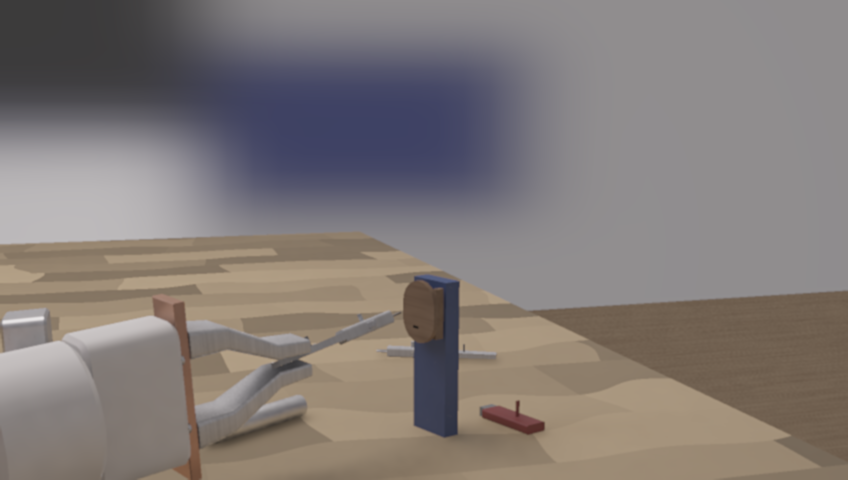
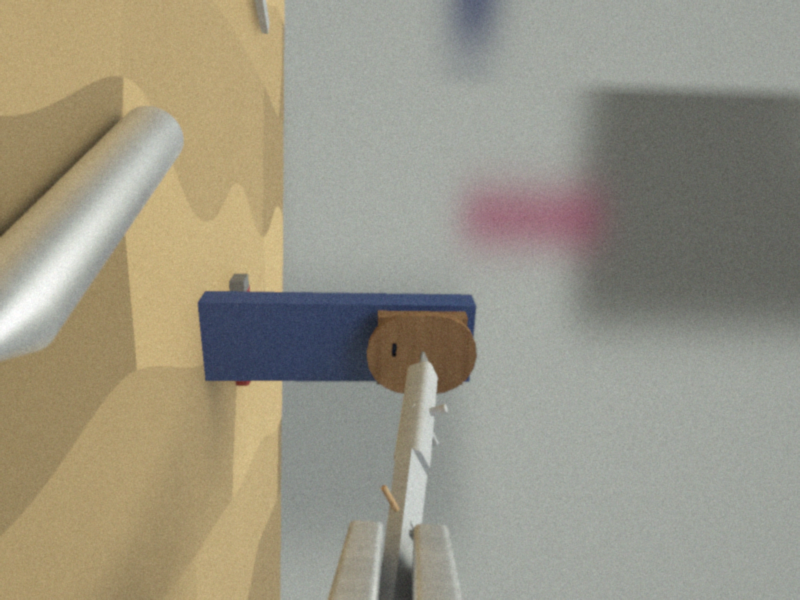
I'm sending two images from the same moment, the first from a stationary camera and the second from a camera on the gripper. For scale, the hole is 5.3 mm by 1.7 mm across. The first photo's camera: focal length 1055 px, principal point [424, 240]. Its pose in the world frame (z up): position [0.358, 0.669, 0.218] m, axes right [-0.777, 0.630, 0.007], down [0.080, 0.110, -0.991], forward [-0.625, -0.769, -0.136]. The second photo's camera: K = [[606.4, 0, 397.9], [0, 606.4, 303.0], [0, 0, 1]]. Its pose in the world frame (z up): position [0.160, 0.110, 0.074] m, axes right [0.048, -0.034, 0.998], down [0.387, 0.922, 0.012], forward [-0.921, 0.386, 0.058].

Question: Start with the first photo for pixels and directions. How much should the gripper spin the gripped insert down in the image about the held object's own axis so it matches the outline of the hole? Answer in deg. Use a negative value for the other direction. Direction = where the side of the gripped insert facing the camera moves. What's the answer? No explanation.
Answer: 25
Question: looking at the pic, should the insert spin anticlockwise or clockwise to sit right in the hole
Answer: clockwise
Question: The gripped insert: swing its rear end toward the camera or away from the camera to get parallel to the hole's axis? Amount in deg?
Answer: Away, 5°
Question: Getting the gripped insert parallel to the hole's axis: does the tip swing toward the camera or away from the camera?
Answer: Toward
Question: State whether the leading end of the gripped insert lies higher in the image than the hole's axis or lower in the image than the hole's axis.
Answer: Higher
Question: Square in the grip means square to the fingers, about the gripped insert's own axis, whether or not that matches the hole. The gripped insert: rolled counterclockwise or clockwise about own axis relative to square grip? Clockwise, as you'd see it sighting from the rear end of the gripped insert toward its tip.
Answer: Counterclockwise
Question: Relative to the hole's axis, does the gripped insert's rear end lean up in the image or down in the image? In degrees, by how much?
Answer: Down, 10°
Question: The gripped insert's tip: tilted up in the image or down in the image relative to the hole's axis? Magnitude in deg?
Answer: Up, 10°
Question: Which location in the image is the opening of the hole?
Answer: [415, 327]
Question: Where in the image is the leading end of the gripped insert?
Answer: [398, 313]
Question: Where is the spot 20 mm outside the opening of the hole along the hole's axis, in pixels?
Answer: [388, 331]
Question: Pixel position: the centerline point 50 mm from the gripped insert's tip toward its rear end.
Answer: [334, 340]
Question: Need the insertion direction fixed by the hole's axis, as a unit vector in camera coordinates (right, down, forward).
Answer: [0.78, -0.08, 0.62]
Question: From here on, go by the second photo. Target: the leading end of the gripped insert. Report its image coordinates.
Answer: [424, 357]
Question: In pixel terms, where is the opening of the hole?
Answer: [394, 350]
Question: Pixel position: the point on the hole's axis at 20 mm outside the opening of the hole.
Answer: [397, 381]
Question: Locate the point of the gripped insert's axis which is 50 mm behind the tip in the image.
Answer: [409, 478]
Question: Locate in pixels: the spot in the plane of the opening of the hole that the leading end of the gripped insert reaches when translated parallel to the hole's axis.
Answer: [421, 342]
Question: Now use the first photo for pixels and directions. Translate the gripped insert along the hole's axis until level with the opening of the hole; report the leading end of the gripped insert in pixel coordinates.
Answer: [412, 311]
